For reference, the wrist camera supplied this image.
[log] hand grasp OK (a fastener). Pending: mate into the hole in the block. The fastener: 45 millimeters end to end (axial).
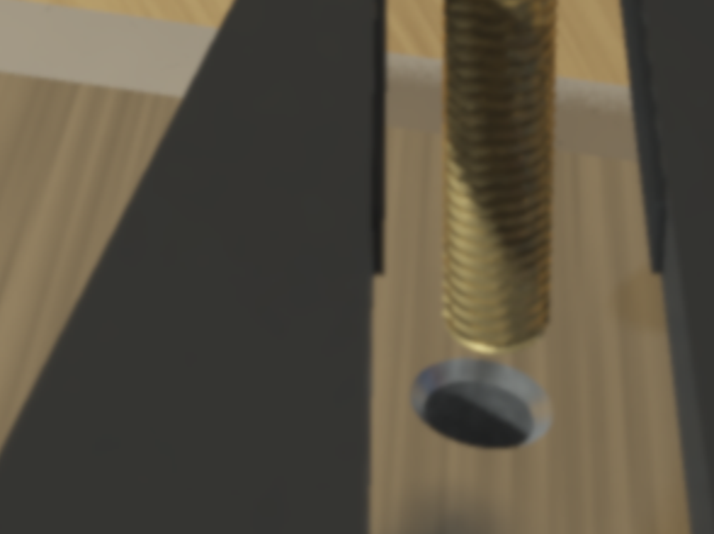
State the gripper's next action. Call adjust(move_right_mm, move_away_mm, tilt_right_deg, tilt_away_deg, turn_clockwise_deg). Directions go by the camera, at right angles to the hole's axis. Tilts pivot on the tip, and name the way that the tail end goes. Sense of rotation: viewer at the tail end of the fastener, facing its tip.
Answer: adjust(0.0, 3.5, 8, 7, 0)
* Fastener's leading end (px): (496, 321)
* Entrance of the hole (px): (481, 402)
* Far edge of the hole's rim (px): (487, 369)
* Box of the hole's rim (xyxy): [426, 368, 536, 438]
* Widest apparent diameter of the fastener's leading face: 104 px
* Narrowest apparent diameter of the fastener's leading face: 69 px
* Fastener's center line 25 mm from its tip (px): (499, 41)
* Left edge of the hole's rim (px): (426, 391)
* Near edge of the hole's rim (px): (475, 436)
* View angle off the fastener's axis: 49°
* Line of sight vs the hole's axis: 54°
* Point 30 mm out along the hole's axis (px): (544, 63)
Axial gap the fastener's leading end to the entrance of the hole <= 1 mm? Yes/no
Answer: No
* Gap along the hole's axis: 10.0 mm
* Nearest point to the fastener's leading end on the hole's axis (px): (501, 294)
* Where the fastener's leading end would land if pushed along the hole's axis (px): (476, 430)
